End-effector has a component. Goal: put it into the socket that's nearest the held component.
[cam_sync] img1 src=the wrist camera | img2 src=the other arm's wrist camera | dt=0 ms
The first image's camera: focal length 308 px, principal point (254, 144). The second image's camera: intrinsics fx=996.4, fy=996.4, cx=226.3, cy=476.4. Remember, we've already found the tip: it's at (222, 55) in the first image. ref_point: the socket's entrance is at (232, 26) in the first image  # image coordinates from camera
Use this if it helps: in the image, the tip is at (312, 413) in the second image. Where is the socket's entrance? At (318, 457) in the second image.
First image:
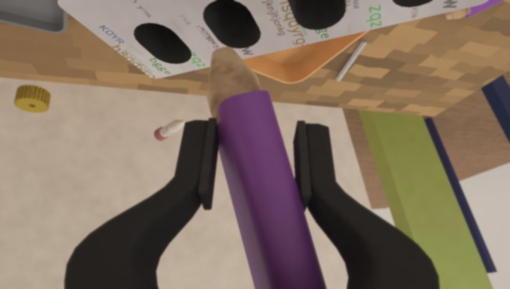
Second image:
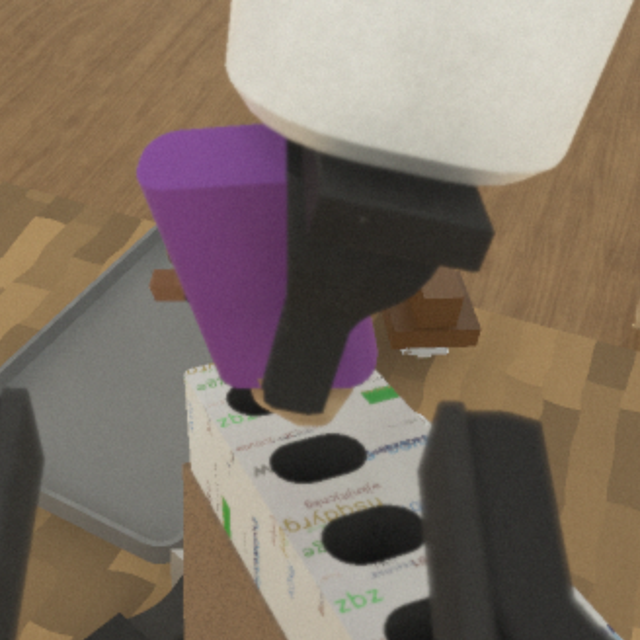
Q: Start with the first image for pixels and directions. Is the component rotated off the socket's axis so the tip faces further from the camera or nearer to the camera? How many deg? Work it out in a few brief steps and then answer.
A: If it were straight, the component would be seen about 54° from end-on
It's seen about 65° from end-on
Its back end leans 65 - 54 = 11° further from the camera, so its tip points nearer to the camera
Final answer: 11° nearer

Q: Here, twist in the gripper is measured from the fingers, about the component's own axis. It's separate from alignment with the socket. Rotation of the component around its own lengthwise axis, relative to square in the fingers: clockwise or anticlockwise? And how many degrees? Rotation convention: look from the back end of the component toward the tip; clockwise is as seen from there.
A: 14° clockwise

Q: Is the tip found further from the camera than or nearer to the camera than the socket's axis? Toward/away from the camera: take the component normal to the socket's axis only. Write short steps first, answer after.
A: The first image: tip at (222, 55), socket at (232, 26)
The second image: tip at (312, 413), socket at (318, 457)
Let g be the gap along the axis, d the offset away from the first image's camera, and s the offset to the right in the first image
s ≈ -2.5 mm
In the first image it looks 8.0 mm out along the axis: 0.75 g + 0.66 d + 0.01 s = 8.0
In the second image it looks -1.5 mm across the axis (right is positive): -1.0 d - 0.07 s = -1.5
Solving: g = 9.2 mm, d = 1.7 mm
Final answer: Further

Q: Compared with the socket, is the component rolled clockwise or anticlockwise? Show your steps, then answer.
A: Across its tip, its midline runs from (211, 56) to (232, 53)
Matched to the socket, that would run from (212, 59) to (231, 50)
So it's rolled about 34° clockwise
Final answer: Clockwise

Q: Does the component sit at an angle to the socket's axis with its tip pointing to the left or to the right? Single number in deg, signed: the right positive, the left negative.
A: -19

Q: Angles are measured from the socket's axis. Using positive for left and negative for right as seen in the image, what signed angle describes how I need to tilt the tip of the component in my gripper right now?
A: -19°

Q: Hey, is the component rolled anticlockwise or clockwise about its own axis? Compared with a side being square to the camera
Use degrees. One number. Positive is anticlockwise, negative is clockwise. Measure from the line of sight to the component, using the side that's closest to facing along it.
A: -14
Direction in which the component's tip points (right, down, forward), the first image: [-0.27, -0.95, 0.14]
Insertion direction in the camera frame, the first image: [0.03, -0.94, 0.35]
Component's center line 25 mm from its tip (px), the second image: (288, 334)
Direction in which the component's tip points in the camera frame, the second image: [0.25, 0.52, 0.82]
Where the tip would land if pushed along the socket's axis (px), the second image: (311, 449)
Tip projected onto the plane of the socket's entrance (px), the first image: (224, 29)

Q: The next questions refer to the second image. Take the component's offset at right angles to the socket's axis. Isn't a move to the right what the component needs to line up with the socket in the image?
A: Yes

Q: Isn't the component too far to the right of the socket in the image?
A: No

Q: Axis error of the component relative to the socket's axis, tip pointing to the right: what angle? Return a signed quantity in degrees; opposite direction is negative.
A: +11

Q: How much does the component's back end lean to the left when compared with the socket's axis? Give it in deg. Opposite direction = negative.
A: +11
